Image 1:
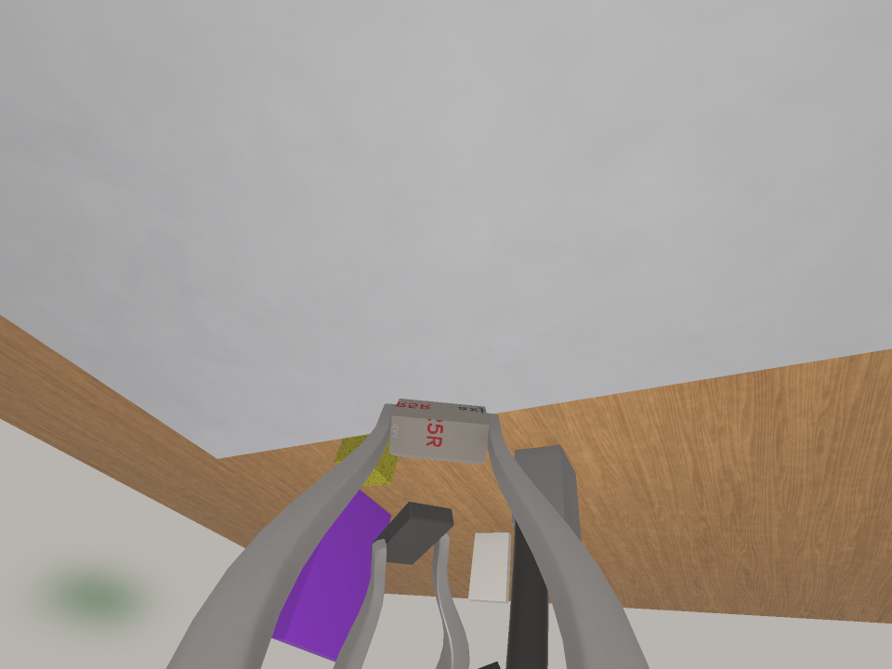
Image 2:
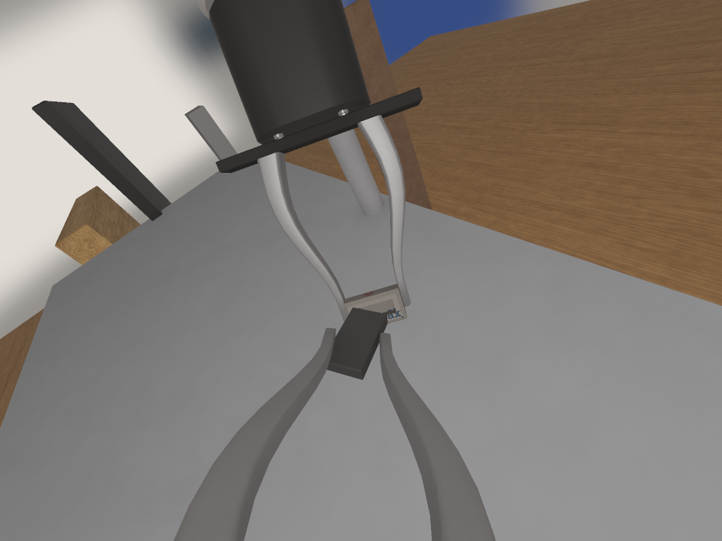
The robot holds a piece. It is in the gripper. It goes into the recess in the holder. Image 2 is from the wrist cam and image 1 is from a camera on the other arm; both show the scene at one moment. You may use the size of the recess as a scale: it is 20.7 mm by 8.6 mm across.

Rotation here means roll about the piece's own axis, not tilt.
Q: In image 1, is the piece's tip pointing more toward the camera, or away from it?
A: toward
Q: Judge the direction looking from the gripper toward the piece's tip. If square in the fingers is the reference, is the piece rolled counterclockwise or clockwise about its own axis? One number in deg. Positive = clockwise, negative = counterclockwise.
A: -11
